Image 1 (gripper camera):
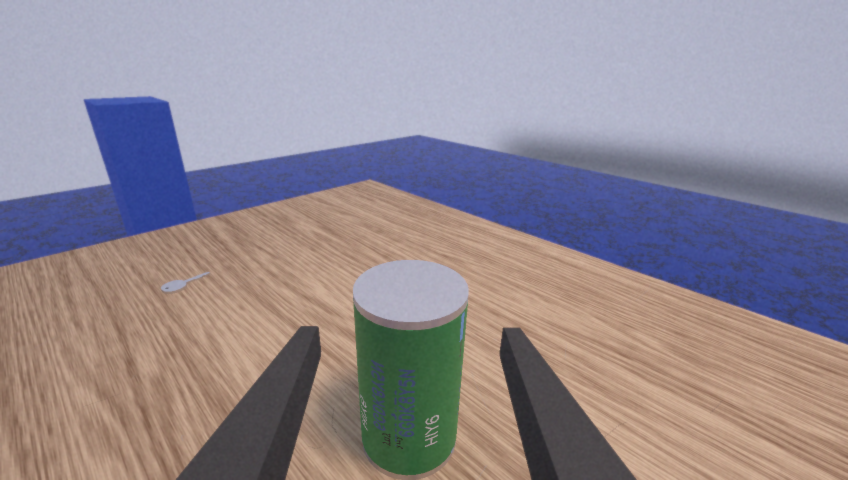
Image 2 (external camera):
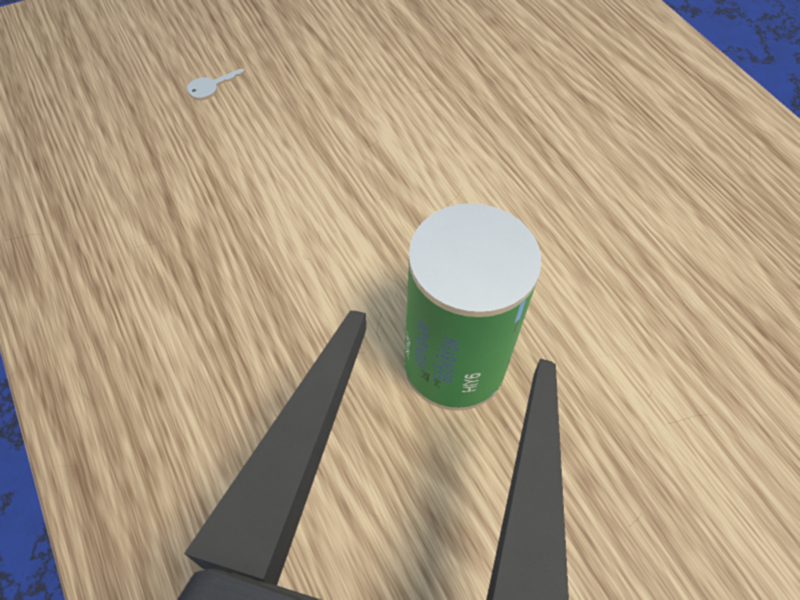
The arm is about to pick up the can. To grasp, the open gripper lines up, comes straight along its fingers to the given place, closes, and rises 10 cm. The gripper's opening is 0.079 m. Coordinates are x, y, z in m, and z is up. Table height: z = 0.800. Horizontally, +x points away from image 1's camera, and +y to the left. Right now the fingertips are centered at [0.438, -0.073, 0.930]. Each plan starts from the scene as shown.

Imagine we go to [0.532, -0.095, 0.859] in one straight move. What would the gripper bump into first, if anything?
The can

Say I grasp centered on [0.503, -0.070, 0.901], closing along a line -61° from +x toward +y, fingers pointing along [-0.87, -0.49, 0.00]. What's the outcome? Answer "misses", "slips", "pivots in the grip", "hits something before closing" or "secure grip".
secure grip

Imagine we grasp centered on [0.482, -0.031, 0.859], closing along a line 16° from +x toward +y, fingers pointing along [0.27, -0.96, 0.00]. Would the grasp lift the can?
No

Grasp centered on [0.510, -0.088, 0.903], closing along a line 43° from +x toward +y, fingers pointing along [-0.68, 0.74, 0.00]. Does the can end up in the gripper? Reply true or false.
false
